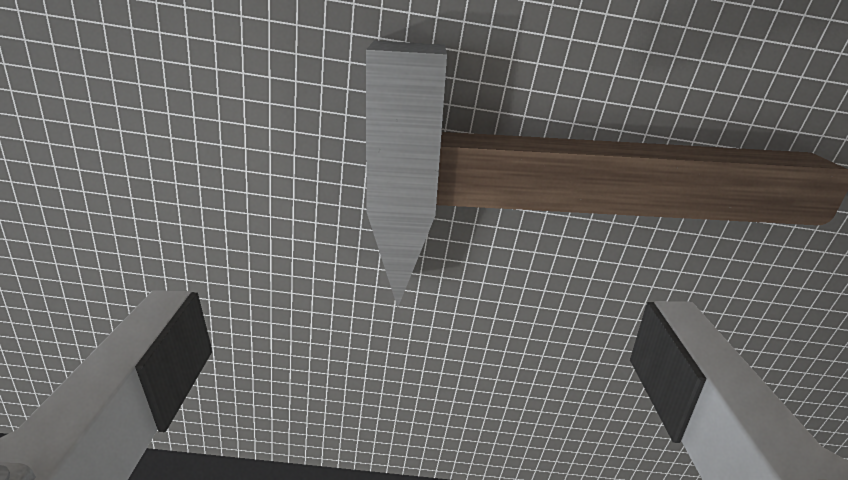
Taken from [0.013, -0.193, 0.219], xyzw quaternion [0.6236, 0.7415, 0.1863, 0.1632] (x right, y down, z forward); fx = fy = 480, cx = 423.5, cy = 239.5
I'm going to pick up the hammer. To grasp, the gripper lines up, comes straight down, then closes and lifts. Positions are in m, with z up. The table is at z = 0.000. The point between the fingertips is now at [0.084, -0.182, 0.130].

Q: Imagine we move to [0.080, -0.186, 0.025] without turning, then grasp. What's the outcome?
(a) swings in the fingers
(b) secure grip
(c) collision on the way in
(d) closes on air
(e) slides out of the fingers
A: b

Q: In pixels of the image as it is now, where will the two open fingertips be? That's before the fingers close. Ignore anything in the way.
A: [298, 155] and [537, 160]

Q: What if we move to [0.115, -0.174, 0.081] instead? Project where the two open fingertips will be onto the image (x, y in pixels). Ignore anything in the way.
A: [288, 305] and [572, 311]

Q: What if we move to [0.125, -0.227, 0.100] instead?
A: [107, 344] and [420, 351]

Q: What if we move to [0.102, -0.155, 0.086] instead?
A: [343, 293] and [642, 299]
